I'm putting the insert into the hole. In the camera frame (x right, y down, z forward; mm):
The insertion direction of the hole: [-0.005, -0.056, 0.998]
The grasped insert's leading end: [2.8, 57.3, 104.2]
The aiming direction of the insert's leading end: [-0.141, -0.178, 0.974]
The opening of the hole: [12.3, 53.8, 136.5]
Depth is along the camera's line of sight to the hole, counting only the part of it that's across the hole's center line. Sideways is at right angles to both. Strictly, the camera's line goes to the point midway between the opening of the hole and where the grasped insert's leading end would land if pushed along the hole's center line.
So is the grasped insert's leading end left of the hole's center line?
yes
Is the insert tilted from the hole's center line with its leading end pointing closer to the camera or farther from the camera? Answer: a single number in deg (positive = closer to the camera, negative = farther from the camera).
+8.1
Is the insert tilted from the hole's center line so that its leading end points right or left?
left
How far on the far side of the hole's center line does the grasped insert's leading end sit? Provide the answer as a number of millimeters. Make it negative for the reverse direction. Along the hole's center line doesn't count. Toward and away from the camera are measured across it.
+0.5
